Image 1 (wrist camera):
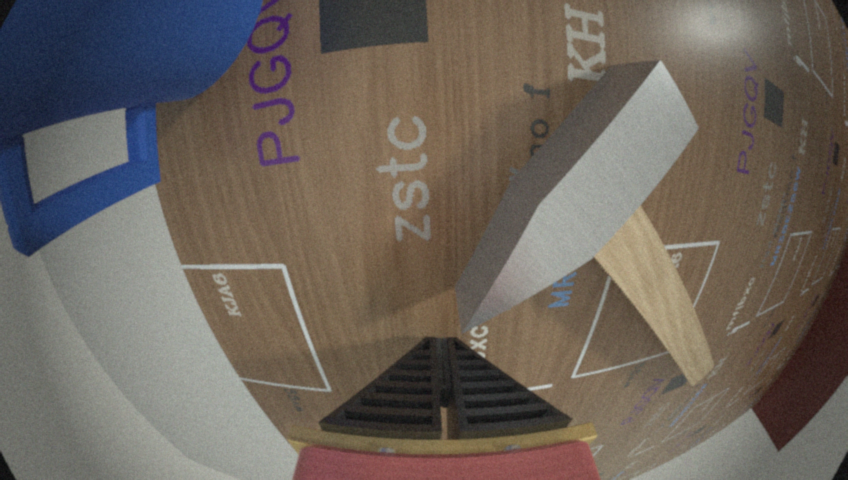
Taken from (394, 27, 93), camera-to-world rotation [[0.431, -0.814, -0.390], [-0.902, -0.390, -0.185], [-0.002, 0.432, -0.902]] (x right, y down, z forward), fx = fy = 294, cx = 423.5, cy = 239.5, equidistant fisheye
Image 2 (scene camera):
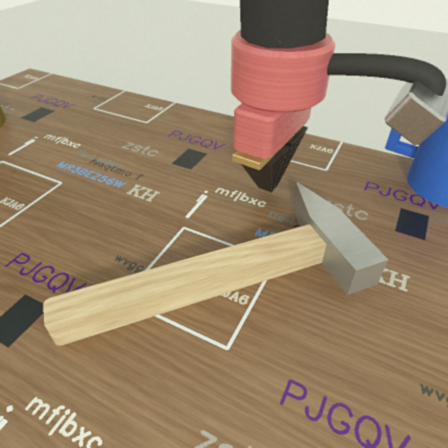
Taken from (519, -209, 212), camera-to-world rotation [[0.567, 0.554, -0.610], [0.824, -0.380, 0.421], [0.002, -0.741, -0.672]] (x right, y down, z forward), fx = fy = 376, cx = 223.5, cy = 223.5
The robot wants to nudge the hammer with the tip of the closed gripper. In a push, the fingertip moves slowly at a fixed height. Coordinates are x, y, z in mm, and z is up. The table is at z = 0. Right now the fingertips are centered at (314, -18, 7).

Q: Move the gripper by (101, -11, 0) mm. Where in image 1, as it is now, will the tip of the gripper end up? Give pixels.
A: (606, 140)

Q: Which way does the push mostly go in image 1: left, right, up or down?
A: up

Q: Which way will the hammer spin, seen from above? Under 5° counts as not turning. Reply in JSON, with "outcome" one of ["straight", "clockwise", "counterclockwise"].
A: {"outcome": "clockwise"}

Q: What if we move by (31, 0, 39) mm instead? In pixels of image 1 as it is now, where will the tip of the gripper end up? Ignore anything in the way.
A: (499, 380)
